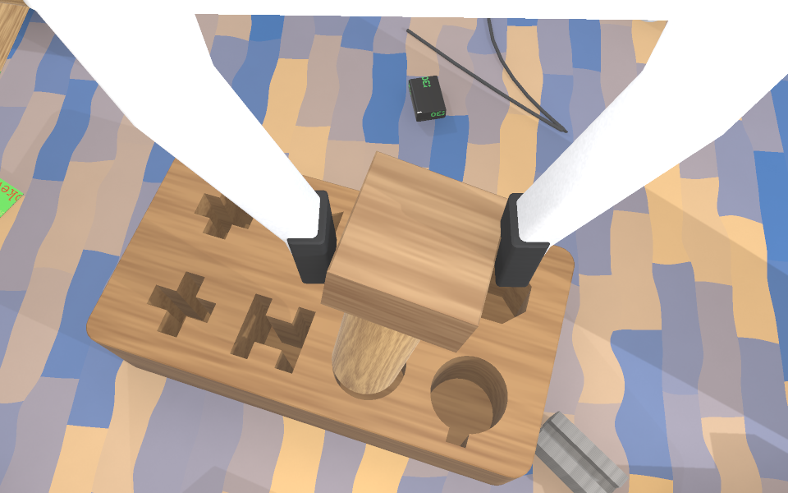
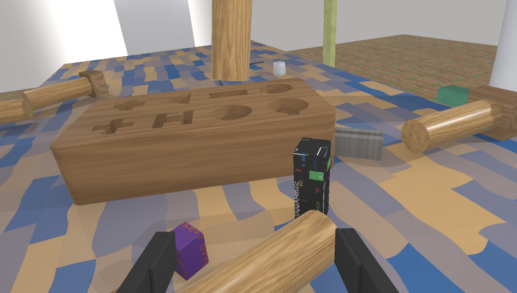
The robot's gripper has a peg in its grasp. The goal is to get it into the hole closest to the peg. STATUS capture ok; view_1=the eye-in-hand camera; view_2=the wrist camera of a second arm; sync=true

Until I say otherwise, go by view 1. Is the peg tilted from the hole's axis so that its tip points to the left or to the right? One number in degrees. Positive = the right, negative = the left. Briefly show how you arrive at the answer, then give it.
Tip at [366, 359]
50 mm back along its center line: [386, 316]
If it were straight, that would be at [360, 323]
The difference has a component of 25.6 px to the right
At about 2.89 px/mm, that's 25.6 / 2.89 = 8.9 mm
Its rear end leans asin(8.9 / 50) = 10° that way, so its tip points to the left
Answer: -10
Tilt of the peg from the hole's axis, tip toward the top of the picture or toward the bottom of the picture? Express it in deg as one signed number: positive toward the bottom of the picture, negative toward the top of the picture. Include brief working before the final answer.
Tip at [366, 359]
50 mm back along its center line: [386, 316]
If it were straight, that would be at [360, 323]
The difference has a component of 8.2 px toward the top of the picture
At about 2.78 px/mm, that's 8.2 / 2.78 = 2.9 mm
Its rear end leans asin(2.9 / 50) = 3° that way, so its tip points toward the bottom of the picture
Answer: +3
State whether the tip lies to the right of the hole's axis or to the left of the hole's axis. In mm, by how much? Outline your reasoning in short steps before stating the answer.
Tip at [366, 359], hole at [369, 362]
Gap along the axis ≈ 29.3 mm
Pushed straight in, it lands at [368, 375]
Its miss has a component of 0.2 px to the left
Scale that way ≈ 2.17 px/mm
Offset = 0.2 / 2.17 = 0.1 mm
Answer: Left, 0.1 mm
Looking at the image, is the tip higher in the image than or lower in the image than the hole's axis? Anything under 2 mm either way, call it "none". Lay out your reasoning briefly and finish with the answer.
Tip at [366, 359], hole at [369, 362]
Gap along the axis ≈ 29.3 mm
Pushed straight in, it lands at [368, 375]
Its miss has a component of 13.0 px toward the bottom of the picture
Scale that way ≈ 2.16 px/mm
Offset = 13.0 / 2.16 = 6.0 mm
Answer: Lower
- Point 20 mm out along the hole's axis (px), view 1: [367, 351]
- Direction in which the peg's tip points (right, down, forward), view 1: [-0.18, 0.46, 0.87]
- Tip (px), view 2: [230, 78]
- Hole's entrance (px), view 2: [231, 112]
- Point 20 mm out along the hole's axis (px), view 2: [228, 88]
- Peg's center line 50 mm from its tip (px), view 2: [232, 7]
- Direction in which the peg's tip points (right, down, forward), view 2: [-0.06, 0.94, 0.33]
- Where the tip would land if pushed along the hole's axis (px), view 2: [234, 114]
